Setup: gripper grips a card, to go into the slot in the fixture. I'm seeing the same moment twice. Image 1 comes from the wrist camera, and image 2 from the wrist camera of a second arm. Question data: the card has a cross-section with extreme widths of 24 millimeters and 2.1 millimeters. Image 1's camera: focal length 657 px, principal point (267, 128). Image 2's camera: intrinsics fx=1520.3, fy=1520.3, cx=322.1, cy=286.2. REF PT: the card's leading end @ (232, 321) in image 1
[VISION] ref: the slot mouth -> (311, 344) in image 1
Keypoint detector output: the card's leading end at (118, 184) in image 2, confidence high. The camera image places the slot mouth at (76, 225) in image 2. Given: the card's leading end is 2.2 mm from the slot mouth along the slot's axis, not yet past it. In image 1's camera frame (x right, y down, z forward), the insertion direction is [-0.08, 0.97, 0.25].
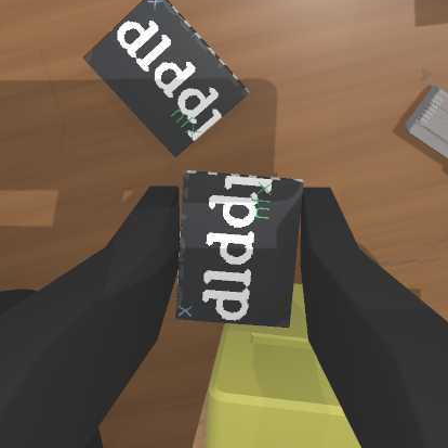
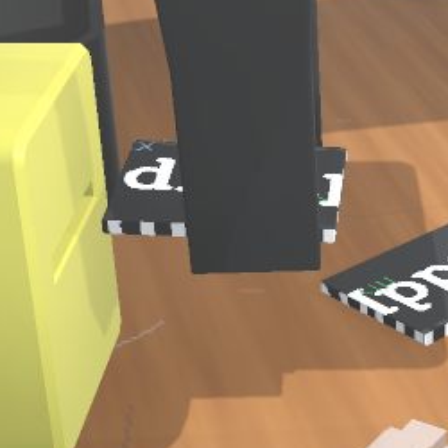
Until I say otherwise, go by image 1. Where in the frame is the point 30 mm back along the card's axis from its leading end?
(243, 185)
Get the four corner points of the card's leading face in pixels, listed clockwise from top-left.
(176, 314), (289, 323), (289, 328), (175, 319)
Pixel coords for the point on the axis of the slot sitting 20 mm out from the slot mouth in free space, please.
(321, 255)
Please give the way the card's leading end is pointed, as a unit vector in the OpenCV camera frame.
[-0.08, 0.97, 0.21]
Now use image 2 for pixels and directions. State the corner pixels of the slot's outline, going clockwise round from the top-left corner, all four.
(94, 177), (96, 196), (55, 279), (52, 258)
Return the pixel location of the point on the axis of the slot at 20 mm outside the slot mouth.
(224, 226)
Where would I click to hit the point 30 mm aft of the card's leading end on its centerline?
(326, 192)
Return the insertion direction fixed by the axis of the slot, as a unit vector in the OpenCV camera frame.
[-1.00, -0.01, 0.09]
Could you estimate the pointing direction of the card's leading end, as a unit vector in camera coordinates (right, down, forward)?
[-1.00, -0.04, 0.07]
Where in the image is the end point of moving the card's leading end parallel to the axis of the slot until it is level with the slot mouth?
(103, 184)
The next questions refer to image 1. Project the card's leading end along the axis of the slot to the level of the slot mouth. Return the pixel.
(232, 330)
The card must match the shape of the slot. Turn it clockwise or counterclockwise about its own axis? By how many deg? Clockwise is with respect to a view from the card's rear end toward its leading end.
Clockwise, 4.0 deg
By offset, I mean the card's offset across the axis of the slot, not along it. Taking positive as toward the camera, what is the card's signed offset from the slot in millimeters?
-2.0 mm
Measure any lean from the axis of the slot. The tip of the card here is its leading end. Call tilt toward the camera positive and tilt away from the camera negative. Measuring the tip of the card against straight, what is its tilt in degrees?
+2.3°
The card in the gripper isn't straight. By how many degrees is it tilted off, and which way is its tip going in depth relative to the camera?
2.3°, tip toward the camera
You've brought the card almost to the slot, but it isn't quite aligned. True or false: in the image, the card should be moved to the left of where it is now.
False
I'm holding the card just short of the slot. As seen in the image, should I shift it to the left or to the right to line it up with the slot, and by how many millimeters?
To the right, 17.0 mm
